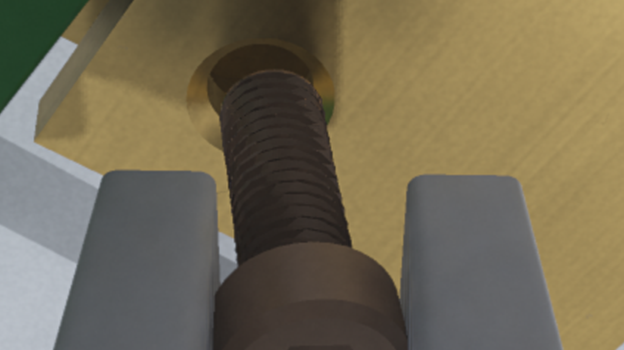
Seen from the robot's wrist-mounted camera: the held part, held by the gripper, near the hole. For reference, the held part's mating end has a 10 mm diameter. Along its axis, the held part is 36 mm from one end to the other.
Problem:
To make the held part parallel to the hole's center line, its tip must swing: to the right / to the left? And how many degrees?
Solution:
Right, 4°
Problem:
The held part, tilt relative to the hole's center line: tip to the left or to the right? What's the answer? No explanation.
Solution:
Left
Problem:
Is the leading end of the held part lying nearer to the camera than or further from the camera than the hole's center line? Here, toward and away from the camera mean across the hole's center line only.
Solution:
Nearer
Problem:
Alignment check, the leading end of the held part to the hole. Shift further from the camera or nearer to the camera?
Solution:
Further
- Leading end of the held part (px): (270, 110)
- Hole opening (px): (261, 100)
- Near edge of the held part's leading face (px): (268, 68)
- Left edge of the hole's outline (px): (207, 103)
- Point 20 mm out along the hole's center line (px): (266, 235)
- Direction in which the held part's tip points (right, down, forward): [-0.13, -0.67, 0.73]
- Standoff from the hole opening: 3.7 mm
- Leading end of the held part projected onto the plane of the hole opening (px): (269, 87)
